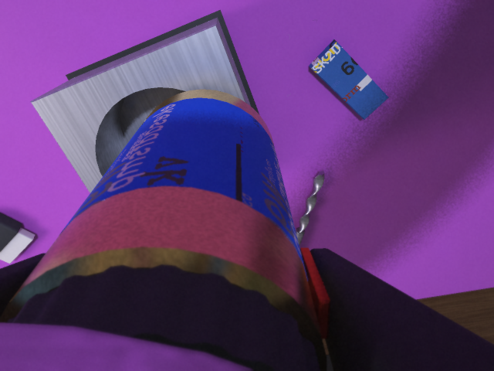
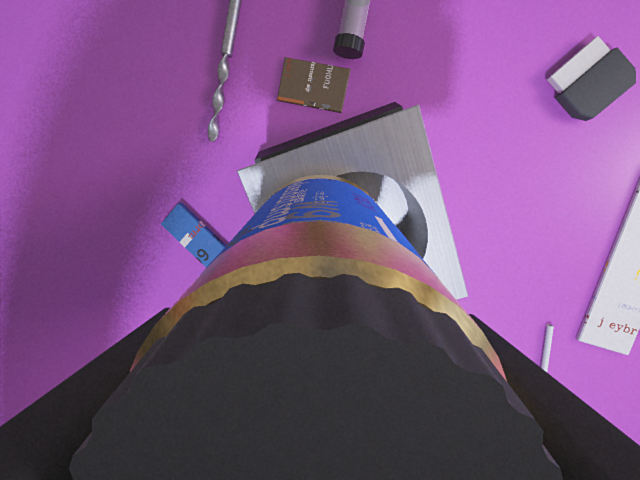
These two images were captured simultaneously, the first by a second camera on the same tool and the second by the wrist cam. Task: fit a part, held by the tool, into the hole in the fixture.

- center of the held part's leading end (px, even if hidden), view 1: (206, 156)
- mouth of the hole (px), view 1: (167, 157)
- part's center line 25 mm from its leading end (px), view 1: (201, 182)
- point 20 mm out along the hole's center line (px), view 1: (160, 178)
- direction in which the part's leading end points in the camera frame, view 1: [-0.02, -0.45, 0.89]
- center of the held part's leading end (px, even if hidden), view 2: (320, 240)
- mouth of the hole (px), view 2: (359, 240)
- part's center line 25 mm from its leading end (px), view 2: (320, 260)
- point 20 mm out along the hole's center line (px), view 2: (362, 254)
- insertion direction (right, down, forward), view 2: [0.05, -0.28, 0.96]
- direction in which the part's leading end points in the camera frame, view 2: [0.01, -0.28, 0.96]
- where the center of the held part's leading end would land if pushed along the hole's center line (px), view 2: (320, 240)
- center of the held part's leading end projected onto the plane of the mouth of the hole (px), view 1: (206, 155)

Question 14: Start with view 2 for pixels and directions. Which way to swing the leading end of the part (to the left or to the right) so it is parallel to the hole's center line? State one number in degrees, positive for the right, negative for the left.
2

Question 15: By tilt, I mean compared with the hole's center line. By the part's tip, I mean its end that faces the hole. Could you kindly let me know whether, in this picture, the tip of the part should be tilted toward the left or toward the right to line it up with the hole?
The tip should be tilted toward the right.

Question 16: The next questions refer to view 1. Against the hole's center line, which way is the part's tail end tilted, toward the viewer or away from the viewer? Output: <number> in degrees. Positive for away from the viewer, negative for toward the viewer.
1

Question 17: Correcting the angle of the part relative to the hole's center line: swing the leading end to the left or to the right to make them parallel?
left

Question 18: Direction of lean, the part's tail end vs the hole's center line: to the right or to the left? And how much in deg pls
2° left
